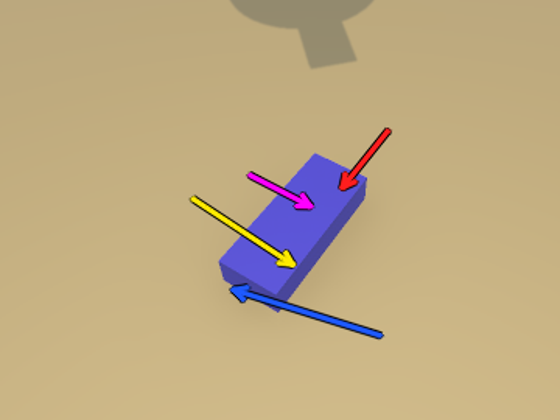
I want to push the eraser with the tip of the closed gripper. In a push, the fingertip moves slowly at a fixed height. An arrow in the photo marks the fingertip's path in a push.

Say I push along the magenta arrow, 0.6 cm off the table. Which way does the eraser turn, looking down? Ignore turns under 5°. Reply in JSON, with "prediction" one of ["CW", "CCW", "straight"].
{"prediction": "CW"}
